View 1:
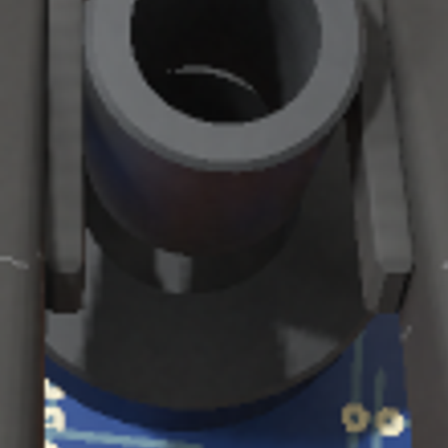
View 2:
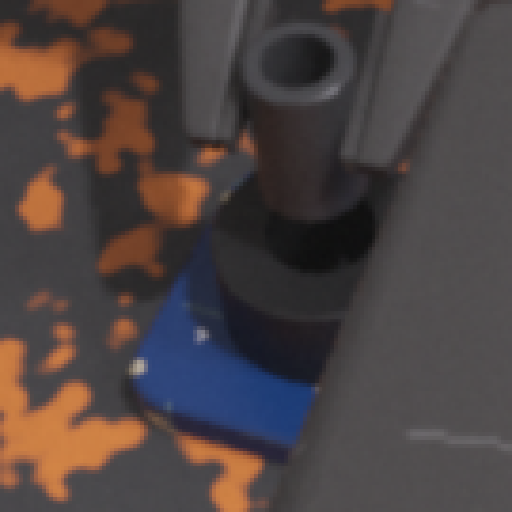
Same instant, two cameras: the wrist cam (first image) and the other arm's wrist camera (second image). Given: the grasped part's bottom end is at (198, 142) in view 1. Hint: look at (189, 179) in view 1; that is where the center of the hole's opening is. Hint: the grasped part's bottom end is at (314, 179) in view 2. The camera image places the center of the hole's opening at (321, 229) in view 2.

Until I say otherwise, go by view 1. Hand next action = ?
It's lined up and straight, so slide it straight in.
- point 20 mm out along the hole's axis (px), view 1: (215, 75)
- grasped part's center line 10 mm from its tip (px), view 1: (212, 86)
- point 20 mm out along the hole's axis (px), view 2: (303, 103)
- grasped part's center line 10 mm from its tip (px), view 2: (305, 115)
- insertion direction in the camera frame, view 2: [0.05, 0.70, 0.72]
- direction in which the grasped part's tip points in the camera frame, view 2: [0.05, 0.70, 0.72]
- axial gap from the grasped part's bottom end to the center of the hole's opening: 8 mm
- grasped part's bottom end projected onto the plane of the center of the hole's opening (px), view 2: (321, 229)
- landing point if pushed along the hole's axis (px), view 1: (189, 179)
